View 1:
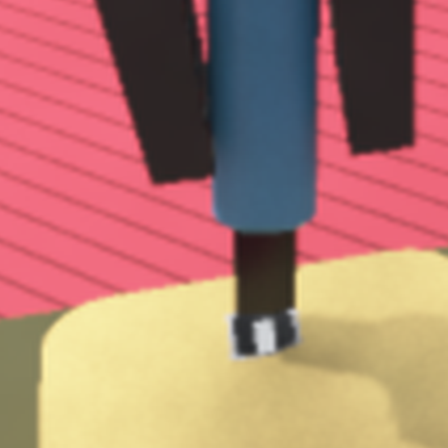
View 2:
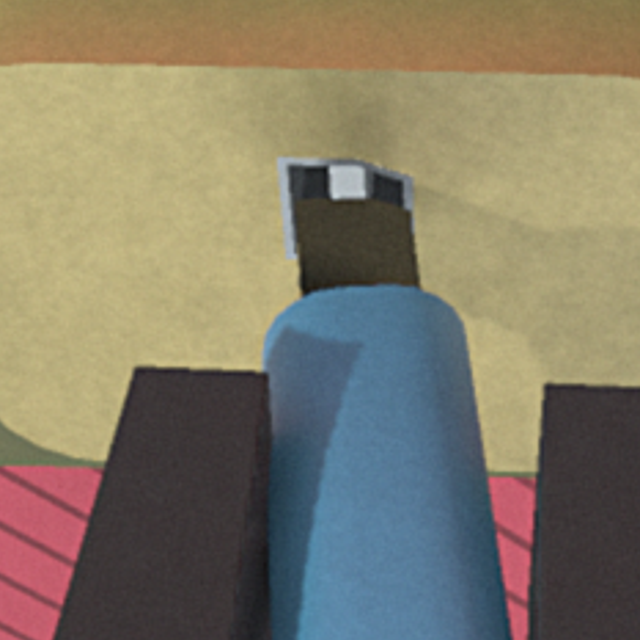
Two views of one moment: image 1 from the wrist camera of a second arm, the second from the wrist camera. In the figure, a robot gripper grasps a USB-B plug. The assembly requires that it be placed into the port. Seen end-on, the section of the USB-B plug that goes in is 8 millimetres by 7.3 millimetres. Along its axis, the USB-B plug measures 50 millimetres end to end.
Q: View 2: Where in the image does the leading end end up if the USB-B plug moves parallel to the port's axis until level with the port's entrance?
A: [358, 200]
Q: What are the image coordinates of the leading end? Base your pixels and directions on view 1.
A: [265, 299]
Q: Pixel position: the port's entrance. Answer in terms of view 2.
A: [347, 210]
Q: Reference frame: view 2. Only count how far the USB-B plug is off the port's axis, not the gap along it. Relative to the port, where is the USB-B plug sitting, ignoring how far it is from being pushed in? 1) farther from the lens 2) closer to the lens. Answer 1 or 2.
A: 2
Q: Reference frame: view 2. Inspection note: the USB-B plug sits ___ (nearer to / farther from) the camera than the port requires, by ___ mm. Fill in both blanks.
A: Nearer to, 1 mm
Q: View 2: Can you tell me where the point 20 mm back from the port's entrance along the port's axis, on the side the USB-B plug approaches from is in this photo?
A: [320, 451]
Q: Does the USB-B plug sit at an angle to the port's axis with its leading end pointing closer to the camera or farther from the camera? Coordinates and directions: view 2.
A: farther
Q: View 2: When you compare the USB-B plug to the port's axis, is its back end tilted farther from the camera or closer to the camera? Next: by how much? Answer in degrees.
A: closer, 8 degrees
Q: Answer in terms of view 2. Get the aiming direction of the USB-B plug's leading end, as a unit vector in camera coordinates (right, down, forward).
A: [-0.12, -0.57, 0.81]
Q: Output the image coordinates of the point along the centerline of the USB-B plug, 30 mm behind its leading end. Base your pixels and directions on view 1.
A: [262, 50]
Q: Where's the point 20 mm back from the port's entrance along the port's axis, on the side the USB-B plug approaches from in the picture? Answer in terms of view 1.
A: [239, 190]
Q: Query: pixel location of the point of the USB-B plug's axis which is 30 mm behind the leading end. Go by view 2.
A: [386, 600]
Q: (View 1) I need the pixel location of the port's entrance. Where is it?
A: [264, 331]
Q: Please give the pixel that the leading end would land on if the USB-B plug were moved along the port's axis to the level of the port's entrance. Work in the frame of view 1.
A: [269, 326]
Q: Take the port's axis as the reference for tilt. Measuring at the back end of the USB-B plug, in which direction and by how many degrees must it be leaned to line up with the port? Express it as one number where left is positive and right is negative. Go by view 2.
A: +7°
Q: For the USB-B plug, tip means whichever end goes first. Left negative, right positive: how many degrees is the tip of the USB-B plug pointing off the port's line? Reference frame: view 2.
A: -7°
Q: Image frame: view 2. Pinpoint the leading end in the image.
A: [353, 245]
